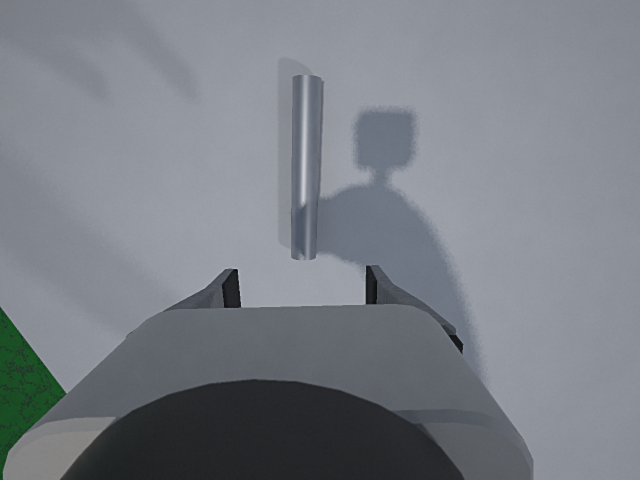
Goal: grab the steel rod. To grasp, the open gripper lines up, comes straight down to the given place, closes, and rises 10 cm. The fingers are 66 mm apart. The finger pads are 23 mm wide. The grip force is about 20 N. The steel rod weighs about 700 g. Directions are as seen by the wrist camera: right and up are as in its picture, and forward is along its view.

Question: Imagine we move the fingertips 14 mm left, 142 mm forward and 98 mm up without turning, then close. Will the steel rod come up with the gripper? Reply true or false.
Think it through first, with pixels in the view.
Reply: Open fingertips: (262, 166) and (329, 164)
Their height above the table: 7 mm
Way in: clear.
The fingers overlap it by 19 mm from their tips.
Width at the pads: 25 mm
Once gripped, the pads press on it head-on.
Weight: about 700 g
Center of mass: (305, 173), 8 mm horizontally from the middle of where it's gripped
The pads can hold that.
Answer: true

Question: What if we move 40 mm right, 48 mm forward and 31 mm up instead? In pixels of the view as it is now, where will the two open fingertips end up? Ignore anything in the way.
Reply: (316, 232) and (414, 230)

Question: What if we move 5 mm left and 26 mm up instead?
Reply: (229, 240) and (355, 237)
